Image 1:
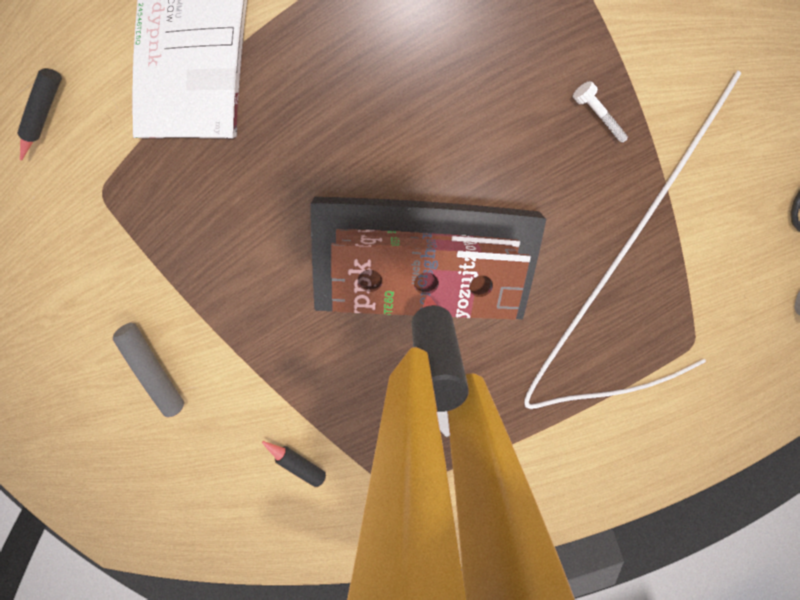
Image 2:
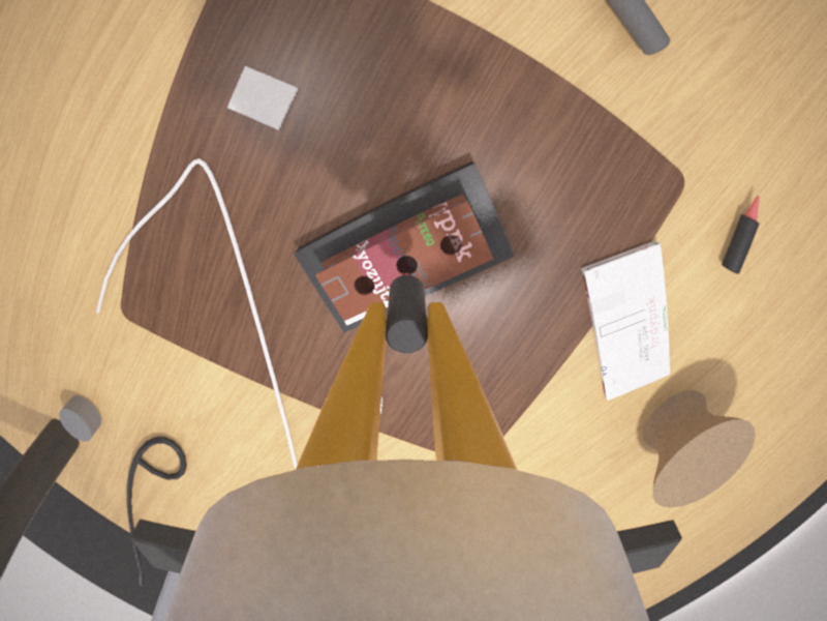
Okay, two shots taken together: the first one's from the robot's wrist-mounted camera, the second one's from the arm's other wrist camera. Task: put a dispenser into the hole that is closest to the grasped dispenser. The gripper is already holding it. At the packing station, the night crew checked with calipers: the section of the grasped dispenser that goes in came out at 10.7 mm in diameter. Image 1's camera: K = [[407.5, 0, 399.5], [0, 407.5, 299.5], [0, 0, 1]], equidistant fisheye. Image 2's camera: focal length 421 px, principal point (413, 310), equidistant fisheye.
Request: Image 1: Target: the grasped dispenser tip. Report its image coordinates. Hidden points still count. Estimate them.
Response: (428, 298)

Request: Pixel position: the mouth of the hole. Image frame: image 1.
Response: (426, 283)

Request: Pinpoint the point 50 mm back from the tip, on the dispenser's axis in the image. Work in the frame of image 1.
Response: (440, 379)

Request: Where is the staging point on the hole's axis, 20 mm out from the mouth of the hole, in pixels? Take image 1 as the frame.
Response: (430, 307)

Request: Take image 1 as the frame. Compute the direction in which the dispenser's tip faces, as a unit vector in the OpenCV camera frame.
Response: [-0.02, -0.51, 0.86]

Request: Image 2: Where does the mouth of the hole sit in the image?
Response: (406, 265)

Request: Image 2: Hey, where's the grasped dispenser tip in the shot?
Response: (406, 275)

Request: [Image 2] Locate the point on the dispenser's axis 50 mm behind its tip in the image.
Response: (406, 326)

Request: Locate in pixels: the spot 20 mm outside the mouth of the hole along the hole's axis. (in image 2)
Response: (406, 281)

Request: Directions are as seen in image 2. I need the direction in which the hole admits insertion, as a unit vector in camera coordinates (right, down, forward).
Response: [-0.01, -0.46, 0.89]

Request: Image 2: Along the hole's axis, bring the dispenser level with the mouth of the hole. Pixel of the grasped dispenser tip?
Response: (406, 265)

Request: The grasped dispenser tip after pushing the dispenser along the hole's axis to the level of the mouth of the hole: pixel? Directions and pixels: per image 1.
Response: (426, 283)

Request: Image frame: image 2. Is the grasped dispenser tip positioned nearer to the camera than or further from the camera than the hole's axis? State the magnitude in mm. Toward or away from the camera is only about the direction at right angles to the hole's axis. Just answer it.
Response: 0 mm

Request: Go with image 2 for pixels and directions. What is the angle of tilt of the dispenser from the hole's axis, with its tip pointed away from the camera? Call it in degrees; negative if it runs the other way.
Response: 0

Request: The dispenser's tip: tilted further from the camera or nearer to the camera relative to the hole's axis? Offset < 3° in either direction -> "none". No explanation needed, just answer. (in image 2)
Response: none
